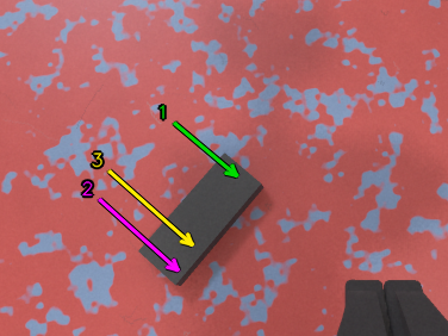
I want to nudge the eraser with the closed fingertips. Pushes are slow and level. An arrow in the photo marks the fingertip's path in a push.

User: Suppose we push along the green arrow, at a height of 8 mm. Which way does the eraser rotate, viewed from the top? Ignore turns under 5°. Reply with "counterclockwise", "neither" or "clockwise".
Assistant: clockwise
